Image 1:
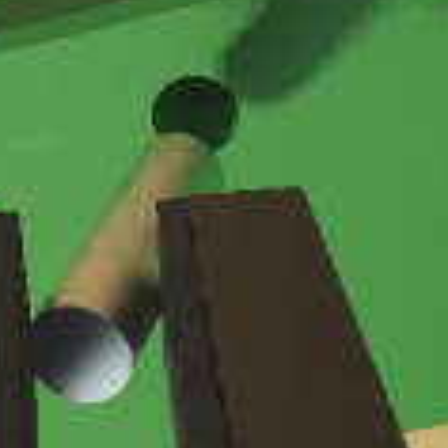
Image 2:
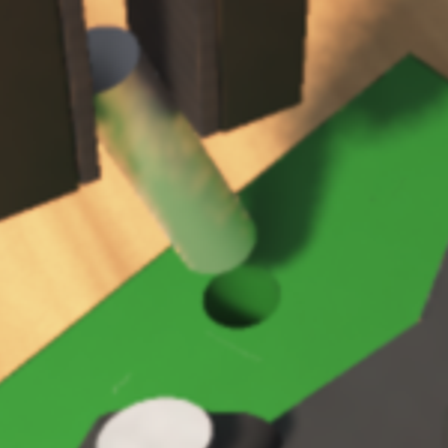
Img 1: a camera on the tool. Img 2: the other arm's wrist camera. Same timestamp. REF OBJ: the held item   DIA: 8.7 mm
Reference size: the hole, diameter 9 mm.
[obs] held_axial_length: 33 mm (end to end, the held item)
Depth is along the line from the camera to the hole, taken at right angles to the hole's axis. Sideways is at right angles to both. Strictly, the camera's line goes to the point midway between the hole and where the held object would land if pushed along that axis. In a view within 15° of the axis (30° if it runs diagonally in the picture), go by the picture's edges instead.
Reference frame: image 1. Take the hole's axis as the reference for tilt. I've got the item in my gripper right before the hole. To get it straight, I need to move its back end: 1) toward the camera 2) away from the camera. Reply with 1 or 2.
2

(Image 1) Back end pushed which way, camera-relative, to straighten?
Away from the camera.

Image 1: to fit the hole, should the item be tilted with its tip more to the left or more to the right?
left

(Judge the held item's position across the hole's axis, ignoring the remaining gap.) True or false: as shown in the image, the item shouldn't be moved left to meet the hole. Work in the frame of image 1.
True

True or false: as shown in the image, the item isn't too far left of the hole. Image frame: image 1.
False
